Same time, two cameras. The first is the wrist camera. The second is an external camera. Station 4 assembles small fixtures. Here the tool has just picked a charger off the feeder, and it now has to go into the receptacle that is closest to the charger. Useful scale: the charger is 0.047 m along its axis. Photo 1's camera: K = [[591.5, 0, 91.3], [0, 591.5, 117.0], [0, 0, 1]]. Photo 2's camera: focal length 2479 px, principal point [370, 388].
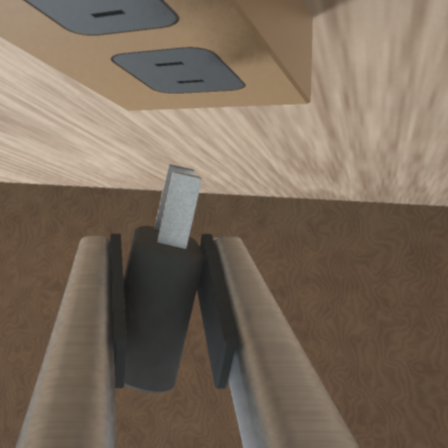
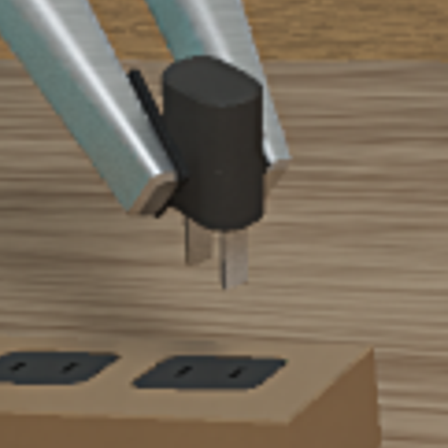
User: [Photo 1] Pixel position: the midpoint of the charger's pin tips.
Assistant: [184, 170]
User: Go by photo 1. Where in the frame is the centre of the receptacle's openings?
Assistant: [180, 73]
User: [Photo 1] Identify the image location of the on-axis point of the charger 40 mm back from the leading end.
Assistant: [146, 338]
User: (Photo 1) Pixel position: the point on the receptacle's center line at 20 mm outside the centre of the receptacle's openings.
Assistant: [173, 157]
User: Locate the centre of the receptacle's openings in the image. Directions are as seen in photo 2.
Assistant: [209, 372]
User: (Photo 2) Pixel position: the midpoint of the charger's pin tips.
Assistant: [217, 273]
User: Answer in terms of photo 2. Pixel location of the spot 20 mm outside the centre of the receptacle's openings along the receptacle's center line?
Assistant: [200, 284]
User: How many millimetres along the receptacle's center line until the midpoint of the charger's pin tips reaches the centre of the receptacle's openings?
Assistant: 22.1 mm
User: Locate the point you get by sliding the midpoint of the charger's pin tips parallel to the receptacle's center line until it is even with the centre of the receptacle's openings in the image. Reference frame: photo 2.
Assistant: [227, 371]
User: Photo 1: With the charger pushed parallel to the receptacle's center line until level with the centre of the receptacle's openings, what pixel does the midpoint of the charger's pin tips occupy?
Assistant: [191, 77]
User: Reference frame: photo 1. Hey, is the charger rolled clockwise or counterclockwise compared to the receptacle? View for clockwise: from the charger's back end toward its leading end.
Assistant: Clockwise
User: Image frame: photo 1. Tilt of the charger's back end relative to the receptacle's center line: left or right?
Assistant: Left
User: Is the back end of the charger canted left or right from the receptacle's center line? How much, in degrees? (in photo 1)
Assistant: Left, 8°
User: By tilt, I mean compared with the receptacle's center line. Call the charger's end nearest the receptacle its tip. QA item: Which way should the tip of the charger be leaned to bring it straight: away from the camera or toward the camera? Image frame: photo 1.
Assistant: The tip should be leaned 15° away from the camera.
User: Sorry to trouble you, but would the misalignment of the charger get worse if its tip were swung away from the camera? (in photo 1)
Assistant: No
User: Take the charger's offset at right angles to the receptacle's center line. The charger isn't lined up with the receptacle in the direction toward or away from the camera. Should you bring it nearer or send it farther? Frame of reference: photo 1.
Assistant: Nearer
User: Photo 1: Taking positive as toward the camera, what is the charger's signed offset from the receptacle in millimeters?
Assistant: -2.7 mm
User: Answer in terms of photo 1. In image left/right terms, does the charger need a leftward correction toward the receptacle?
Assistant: Yes
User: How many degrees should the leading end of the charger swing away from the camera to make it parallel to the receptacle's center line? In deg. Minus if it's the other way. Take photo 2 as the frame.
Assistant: -17
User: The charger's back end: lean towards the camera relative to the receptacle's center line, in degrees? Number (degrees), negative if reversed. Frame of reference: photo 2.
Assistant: 17
